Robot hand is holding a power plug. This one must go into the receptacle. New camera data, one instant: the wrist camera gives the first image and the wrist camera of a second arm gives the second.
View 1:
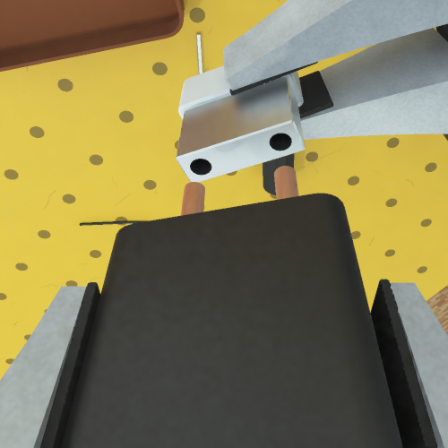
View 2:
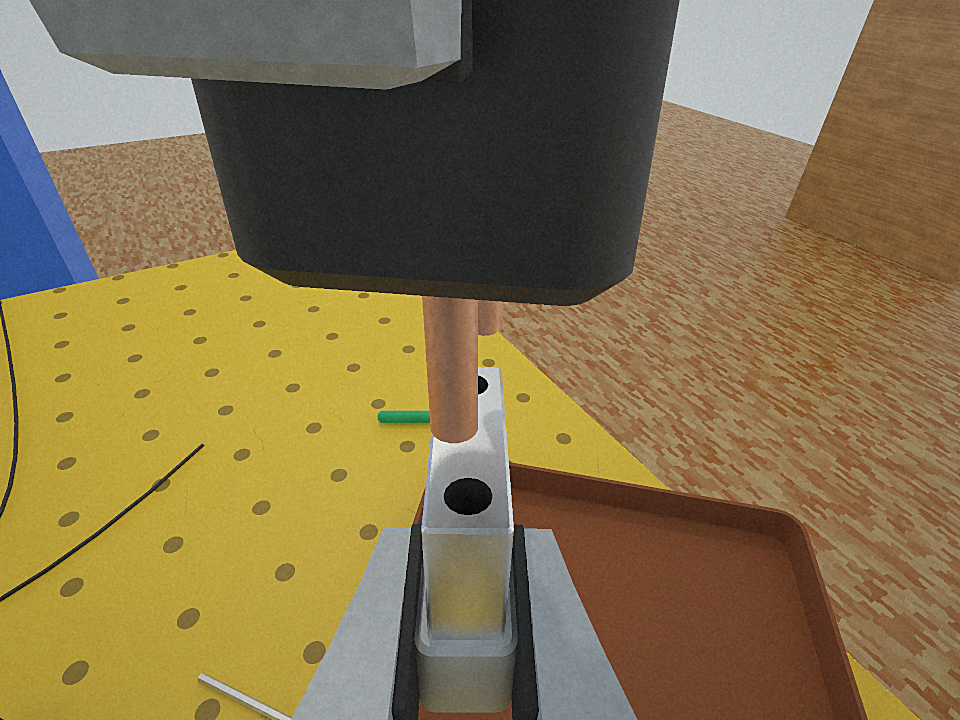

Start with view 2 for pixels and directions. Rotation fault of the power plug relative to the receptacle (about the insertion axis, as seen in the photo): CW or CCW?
CW

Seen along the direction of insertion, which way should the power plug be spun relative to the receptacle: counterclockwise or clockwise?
It should be spun counterclockwise.

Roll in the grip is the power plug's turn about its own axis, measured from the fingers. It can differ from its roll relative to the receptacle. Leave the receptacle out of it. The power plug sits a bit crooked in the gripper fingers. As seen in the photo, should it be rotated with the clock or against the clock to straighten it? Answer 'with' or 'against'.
with

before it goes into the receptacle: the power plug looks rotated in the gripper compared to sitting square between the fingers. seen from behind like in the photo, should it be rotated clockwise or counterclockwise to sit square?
clockwise

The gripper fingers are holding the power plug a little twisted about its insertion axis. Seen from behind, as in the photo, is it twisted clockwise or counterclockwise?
Counterclockwise
